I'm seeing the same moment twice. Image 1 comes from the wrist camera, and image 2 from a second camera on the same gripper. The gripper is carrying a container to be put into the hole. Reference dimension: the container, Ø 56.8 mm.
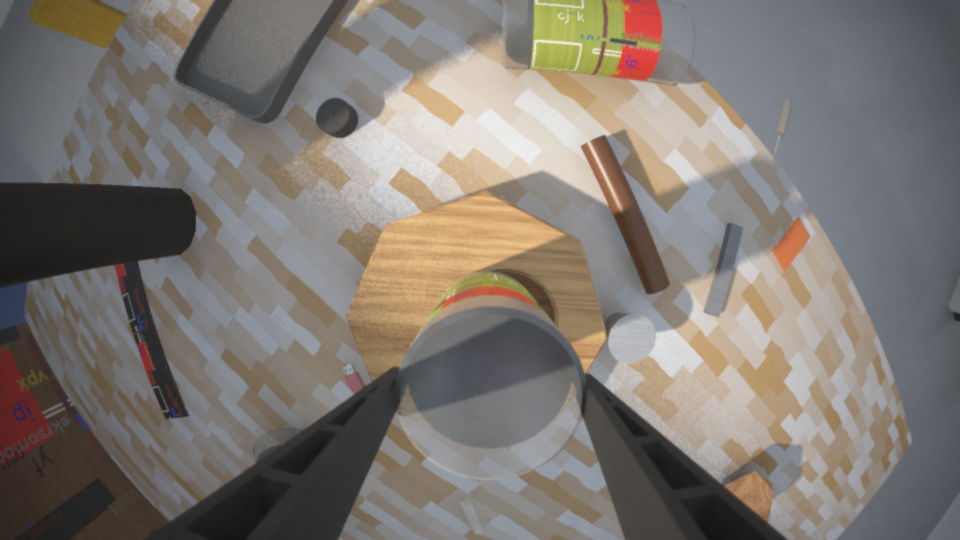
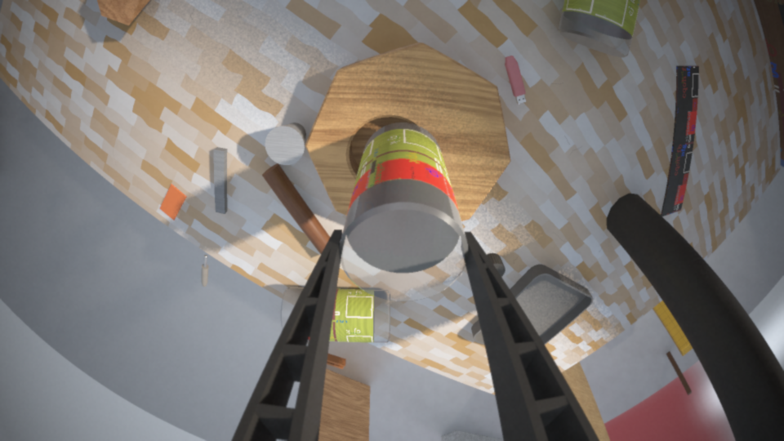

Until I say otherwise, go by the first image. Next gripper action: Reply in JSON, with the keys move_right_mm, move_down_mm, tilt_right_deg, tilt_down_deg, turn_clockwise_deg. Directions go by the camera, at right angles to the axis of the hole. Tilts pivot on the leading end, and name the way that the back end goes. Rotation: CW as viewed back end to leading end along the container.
{"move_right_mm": 9.8, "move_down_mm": 1.6, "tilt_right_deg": -2, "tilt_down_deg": 2, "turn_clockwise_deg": 0}
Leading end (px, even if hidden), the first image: x=486, y=321
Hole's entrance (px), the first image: x=504, y=323
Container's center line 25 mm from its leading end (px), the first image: x=487, y=332
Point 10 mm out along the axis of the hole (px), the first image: x=504, y=328
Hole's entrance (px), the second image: x=388, y=156
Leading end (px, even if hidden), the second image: x=402, y=159
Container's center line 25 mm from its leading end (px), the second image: x=402, y=173
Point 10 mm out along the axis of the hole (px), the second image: x=388, y=161
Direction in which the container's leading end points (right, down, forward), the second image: [0.02, -0.58, 0.81]
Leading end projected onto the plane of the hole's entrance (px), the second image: x=402, y=158
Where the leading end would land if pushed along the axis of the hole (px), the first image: x=486, y=320

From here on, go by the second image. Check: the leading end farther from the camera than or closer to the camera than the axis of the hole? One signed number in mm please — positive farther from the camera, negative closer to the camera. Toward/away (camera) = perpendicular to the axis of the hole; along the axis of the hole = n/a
+2.4

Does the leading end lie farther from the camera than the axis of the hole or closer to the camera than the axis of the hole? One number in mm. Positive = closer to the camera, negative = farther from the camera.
-2.4
